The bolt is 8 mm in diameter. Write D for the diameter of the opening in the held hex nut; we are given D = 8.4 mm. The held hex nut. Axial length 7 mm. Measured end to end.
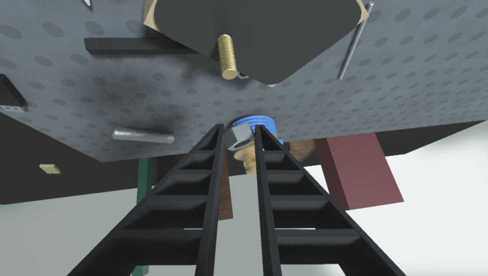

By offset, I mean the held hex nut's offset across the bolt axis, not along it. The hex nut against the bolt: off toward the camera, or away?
away
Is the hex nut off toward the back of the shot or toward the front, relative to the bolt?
Toward the back
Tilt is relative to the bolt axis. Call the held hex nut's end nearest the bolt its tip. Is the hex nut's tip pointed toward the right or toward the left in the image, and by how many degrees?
Toward the left, 15°
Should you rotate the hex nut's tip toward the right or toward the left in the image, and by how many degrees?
Toward the right, 15°
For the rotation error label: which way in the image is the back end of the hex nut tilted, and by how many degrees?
Right, 15°
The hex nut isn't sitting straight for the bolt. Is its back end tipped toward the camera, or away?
Away
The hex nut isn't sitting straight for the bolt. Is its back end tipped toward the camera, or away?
Away
